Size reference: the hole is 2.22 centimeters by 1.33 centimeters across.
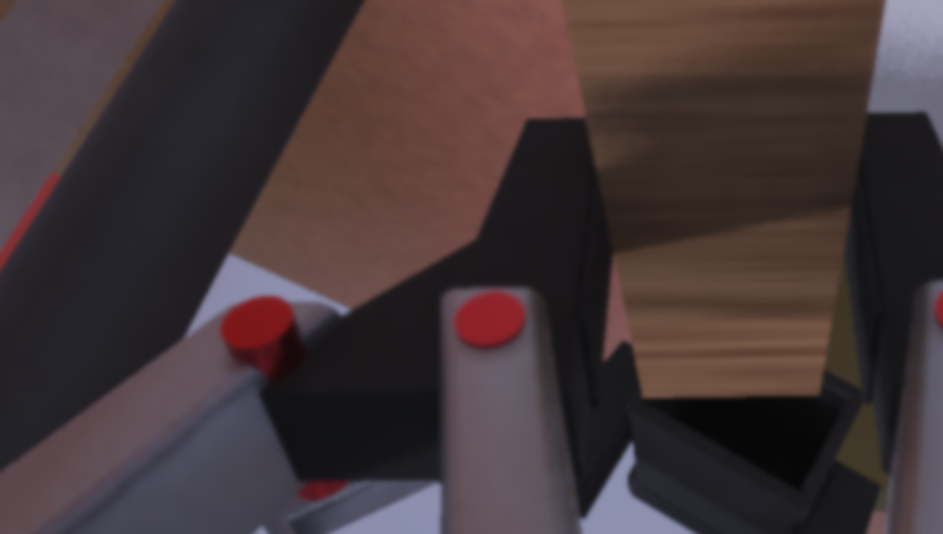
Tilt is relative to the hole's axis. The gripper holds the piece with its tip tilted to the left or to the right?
The tip is tilted to the right.

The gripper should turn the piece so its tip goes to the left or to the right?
So the tip goes to the left.

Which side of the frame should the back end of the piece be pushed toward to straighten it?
Right

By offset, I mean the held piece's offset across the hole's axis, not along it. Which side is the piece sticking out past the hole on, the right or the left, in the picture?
left

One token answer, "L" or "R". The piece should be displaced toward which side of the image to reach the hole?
R

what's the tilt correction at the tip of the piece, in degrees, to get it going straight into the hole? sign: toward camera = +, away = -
-3.1°

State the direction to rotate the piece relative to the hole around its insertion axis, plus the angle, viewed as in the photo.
clockwise, 29.9°

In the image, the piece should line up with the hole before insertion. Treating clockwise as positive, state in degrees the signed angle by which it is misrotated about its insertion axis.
-29.9°
